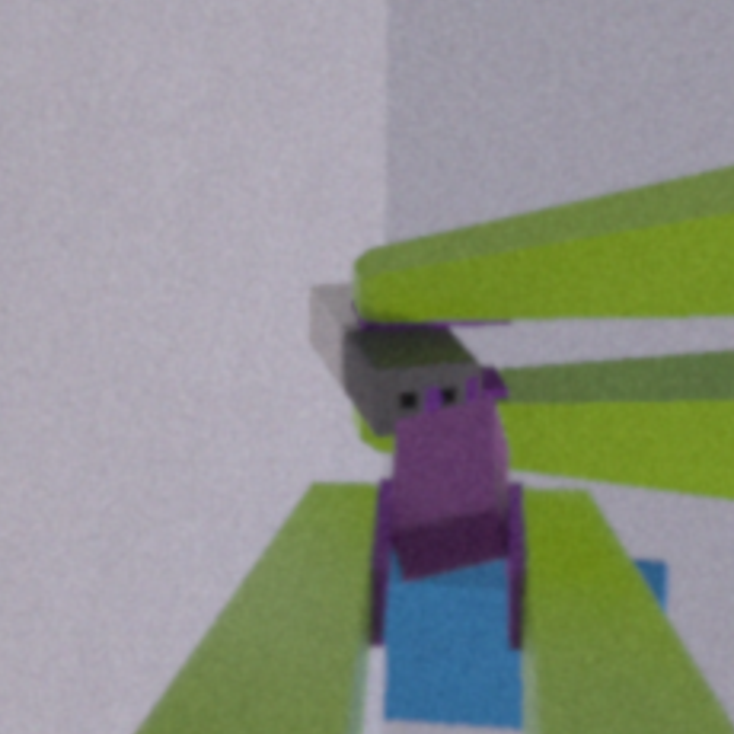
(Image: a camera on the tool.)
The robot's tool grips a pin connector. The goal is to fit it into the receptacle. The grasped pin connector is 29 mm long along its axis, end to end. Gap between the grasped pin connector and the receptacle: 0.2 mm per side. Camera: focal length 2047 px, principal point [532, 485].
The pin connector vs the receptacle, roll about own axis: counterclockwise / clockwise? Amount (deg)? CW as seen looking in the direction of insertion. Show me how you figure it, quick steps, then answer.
Across its tip, its midline runs from [427, 394] to [480, 381]
Matched to the receptacle, that would run from [426, 386] to [481, 388]
So it's rolled about 17° counterclockwise
Answer: 17° counterclockwise
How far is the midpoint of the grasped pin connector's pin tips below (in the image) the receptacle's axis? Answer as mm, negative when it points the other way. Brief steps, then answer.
Tip at [453, 387], receptacle at [428, 399]
Gap along the axis ≈ 8.7 mm
Pushed straight in, it lands at [422, 350]
Its miss has a component of 49.9 px up in the image
Scale that way ≈ 10.48 px/mm
Offset = 49.9 / 10.48 = 4.8 mm
Answer: -4.8
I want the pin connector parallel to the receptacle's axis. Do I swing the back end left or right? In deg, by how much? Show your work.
Tip at [453, 387]
20 mm back along its center line: [450, 491]
If it were straight, that would be at [536, 486]
The difference has a component of 81.7 px left
At about 12.72 px/mm, that's 81.7 / 12.72 = 6.4 mm
Its back end leans asin(6.4 / 20) = 19° that way, so its tip points right
Answer: 19° right
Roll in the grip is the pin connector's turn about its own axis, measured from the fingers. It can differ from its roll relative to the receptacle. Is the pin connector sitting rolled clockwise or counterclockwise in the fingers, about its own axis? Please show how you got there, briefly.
Across its tip, its midline runs from [427, 394] to [480, 381]
Square in the fingers, that would run from [426, 386] to [481, 388]
So it's rolled about 17° counterclockwise
Answer: counterclockwise
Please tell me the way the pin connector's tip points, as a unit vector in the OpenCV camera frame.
[-0.02, -0.43, 0.90]
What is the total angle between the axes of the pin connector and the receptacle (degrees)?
19
